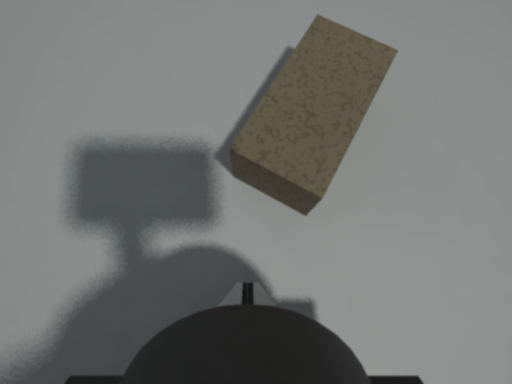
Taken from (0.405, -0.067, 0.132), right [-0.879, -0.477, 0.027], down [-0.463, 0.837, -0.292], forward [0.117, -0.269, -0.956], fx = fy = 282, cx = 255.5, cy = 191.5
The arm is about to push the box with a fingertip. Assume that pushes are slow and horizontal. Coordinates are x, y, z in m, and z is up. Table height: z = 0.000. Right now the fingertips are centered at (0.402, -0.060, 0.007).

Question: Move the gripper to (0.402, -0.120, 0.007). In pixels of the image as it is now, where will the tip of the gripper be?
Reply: (308, 177)

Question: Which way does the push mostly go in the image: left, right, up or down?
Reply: up

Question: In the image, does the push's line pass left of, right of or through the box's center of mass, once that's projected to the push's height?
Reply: Right of it

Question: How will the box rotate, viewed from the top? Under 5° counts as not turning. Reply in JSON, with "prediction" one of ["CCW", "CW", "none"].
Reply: {"prediction": "CCW"}
